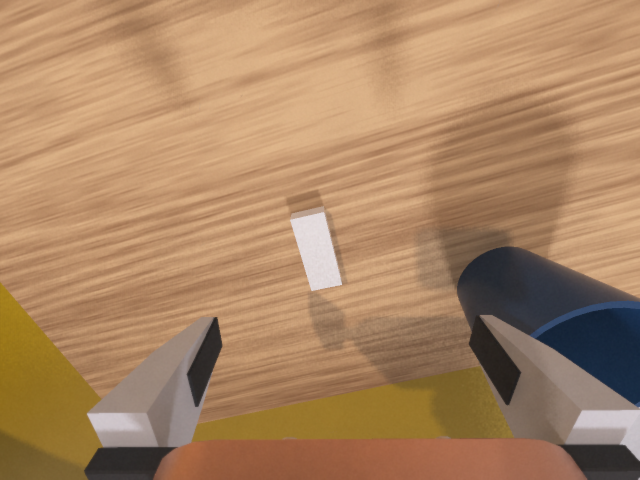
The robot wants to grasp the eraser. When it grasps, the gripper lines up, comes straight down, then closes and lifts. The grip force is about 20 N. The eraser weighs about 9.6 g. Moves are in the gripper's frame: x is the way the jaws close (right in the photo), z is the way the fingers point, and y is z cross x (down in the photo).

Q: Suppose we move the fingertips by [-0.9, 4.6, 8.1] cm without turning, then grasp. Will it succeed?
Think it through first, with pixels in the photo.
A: Open fingertips: [251, 302] and [392, 301]
Their height above the table: 0.4 cm
Way in: clear.
Between the pads: nothing. They close 0.7 cm to the side of it.
Answer: No

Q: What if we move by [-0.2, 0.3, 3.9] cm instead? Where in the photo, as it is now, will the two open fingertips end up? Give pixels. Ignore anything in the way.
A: [240, 283] and [432, 282]

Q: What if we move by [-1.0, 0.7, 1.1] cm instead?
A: [207, 327] and [434, 325]

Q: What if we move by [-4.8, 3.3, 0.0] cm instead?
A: [122, 390] and [348, 388]

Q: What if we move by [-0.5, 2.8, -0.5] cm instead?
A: [214, 392] and [452, 390]

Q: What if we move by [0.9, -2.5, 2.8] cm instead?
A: [251, 244] and [474, 242]

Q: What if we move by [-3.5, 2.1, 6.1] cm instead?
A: [197, 289] and [360, 288]
